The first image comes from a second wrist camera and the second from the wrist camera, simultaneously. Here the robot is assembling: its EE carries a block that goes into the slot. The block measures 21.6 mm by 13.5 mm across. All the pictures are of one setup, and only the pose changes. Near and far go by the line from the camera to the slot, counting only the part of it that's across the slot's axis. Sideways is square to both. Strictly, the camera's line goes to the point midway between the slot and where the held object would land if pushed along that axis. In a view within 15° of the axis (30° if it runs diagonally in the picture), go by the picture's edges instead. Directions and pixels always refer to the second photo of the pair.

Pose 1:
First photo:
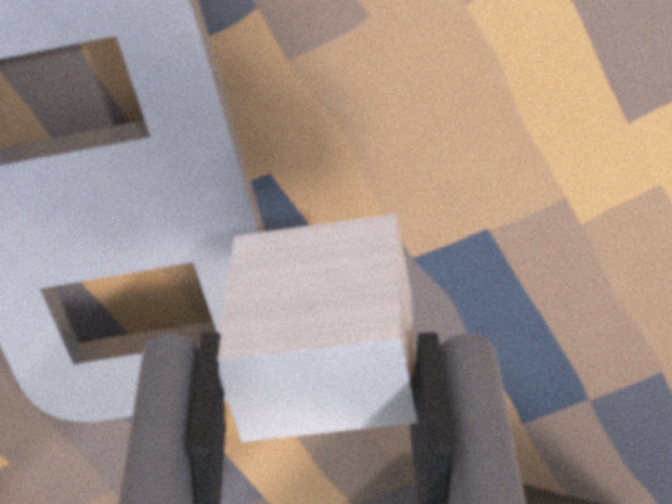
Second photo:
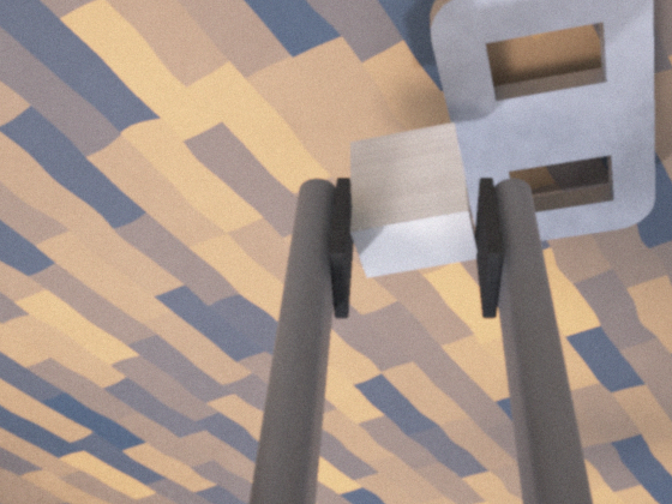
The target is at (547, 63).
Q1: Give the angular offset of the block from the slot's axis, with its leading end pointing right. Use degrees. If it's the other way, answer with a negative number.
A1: -2

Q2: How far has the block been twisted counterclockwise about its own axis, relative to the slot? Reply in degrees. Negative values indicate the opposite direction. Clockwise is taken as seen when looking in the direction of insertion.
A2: -1

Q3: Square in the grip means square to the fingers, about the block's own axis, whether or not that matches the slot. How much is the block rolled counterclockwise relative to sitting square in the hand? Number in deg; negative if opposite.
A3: +12

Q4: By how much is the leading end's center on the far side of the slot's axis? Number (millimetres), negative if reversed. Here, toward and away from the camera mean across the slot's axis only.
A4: +11.9

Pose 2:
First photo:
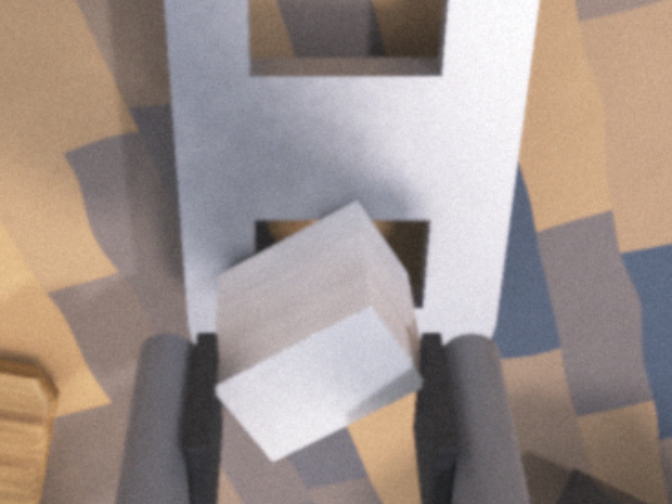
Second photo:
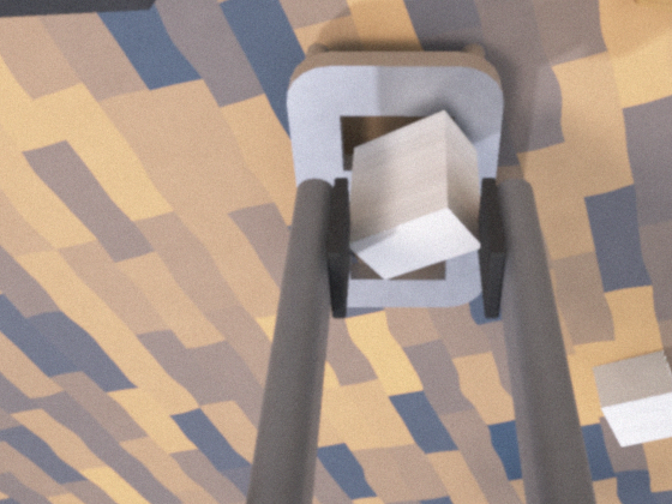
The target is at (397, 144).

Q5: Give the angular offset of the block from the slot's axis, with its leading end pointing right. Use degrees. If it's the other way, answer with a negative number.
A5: +1

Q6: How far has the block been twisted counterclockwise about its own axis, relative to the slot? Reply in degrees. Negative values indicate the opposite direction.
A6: +32

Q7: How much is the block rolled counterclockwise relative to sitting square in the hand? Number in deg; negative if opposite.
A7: +32

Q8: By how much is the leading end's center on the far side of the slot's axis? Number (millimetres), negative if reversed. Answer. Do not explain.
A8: -0.2

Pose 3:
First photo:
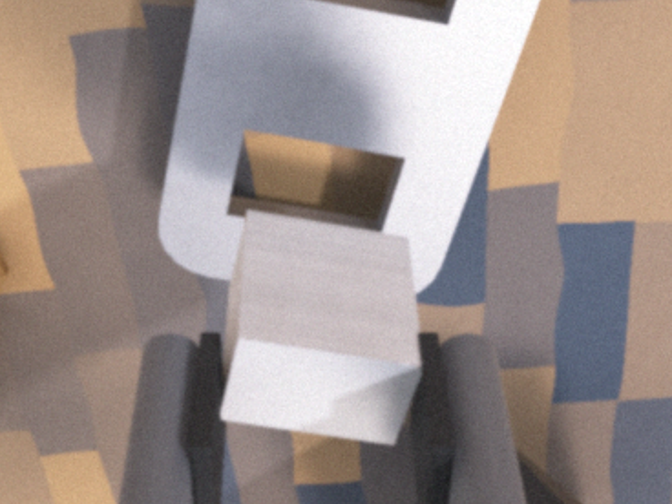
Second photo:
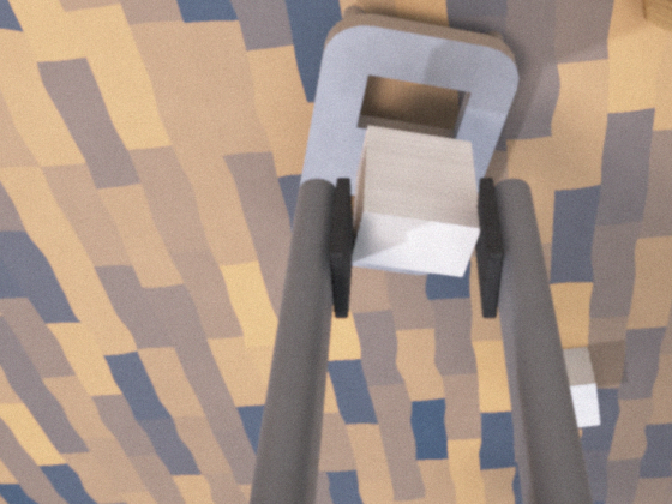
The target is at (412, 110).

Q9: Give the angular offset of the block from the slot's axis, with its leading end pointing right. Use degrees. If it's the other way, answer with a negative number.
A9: 0

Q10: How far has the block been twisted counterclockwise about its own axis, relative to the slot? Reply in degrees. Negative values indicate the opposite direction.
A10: 0

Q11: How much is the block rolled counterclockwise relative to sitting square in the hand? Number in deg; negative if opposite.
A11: -12

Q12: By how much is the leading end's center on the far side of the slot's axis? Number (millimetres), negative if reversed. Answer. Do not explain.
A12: -0.4

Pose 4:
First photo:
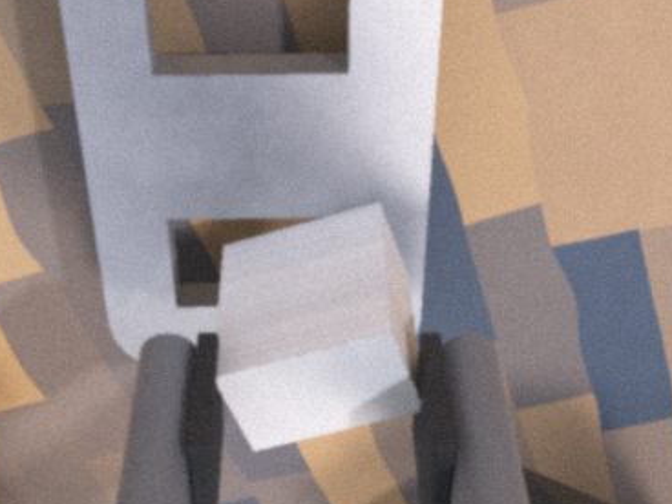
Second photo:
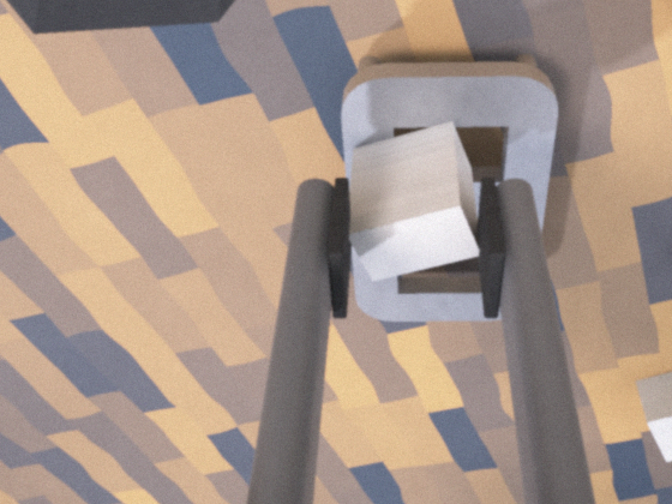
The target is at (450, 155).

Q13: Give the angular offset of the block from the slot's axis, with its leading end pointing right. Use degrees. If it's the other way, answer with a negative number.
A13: 0

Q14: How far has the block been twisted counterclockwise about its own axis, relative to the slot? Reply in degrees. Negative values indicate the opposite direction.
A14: +19

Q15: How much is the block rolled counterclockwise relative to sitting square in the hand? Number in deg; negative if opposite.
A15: +20

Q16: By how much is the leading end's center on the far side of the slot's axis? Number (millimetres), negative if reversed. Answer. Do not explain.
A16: +0.1

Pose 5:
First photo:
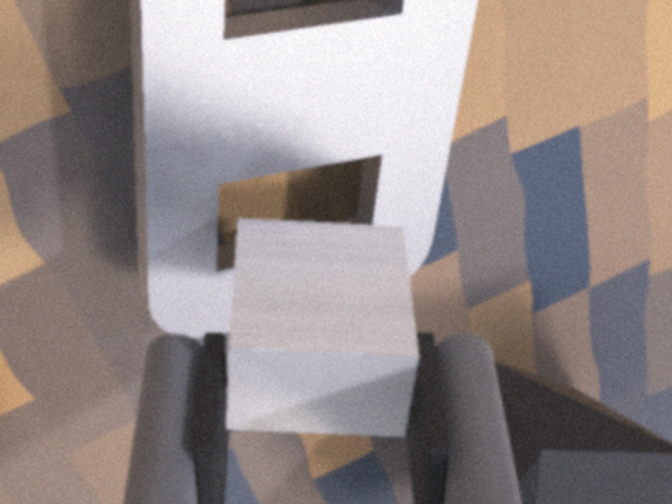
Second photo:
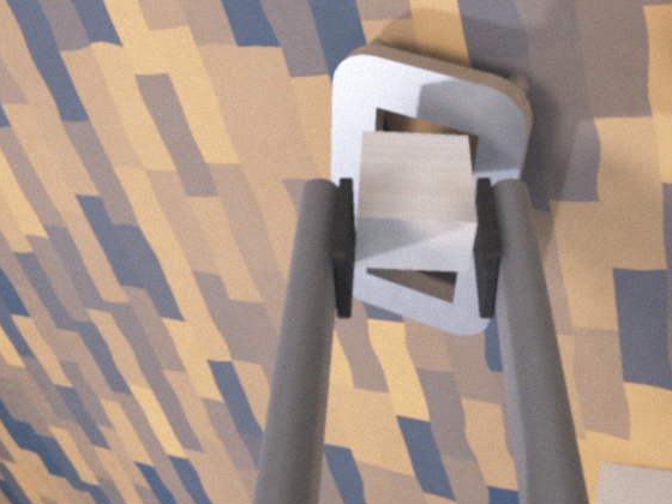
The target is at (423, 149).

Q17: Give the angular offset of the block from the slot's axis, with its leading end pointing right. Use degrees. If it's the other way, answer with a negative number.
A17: -21

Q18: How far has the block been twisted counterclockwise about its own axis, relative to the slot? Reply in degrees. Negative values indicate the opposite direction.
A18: 0

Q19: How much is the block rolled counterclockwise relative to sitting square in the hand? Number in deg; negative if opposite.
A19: -4

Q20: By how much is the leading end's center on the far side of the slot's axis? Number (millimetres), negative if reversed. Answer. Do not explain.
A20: -2.6

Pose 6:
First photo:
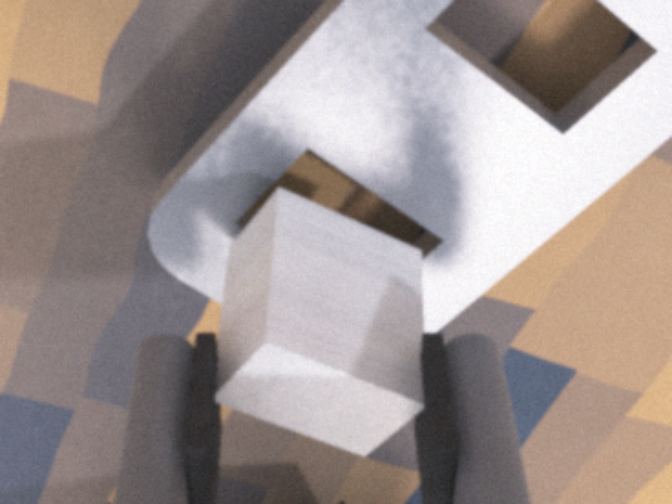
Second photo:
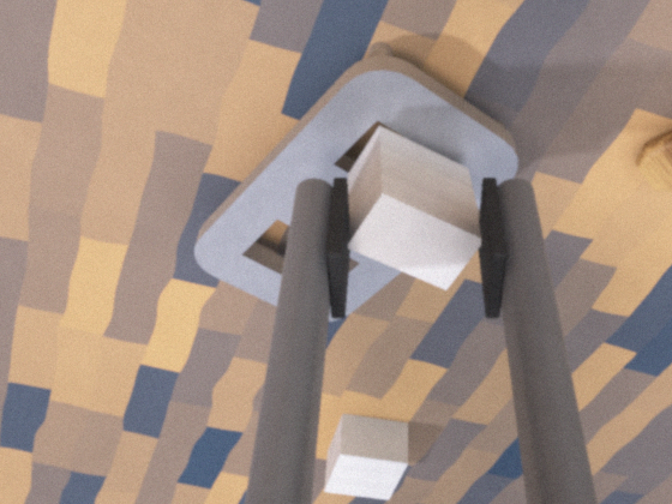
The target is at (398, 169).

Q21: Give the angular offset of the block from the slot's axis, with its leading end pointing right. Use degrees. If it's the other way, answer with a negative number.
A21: -3

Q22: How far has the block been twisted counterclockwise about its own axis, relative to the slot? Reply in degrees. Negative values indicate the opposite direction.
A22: +9

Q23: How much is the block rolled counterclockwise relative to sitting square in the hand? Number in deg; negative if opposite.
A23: -30

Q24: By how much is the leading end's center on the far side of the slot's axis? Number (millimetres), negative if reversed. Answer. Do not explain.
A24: -1.3
